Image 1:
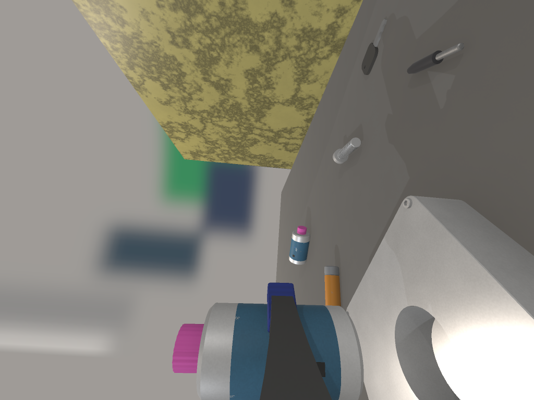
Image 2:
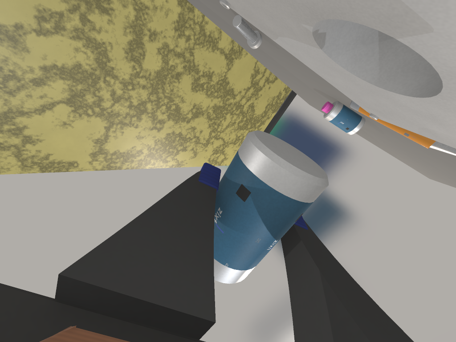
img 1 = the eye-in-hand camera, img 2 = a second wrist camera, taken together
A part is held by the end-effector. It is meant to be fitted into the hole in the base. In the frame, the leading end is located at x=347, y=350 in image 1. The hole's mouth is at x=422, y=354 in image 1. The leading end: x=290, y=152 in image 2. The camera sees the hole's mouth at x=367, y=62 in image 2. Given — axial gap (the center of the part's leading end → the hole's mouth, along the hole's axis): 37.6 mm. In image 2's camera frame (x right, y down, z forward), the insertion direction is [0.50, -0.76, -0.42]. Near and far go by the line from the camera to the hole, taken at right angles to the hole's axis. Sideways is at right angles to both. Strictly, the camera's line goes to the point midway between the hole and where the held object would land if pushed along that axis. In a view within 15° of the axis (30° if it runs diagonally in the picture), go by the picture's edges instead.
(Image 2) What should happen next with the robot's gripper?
Tilt the part's rear end 3° left, pivoting on its leading end. Shift the part 2.3 mm away from the camera. Then push it straight in.
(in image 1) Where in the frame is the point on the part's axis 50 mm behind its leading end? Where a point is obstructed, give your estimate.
x=239, y=348
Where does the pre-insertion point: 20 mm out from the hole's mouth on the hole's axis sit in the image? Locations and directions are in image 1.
x=381, y=352
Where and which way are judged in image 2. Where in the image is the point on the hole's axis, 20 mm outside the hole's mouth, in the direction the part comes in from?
x=324, y=115
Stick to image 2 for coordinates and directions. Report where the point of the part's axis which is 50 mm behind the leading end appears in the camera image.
x=232, y=233
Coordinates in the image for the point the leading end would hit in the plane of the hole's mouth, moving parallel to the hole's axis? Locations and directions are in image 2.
x=365, y=57
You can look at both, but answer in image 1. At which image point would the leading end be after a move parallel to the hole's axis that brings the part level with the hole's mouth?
x=425, y=355
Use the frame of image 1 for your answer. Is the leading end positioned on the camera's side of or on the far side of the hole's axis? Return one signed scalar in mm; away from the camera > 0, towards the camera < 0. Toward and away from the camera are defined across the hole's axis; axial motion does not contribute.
-2.7
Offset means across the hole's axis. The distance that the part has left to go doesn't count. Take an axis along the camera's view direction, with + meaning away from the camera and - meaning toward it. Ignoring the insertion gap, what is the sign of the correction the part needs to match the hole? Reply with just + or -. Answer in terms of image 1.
+
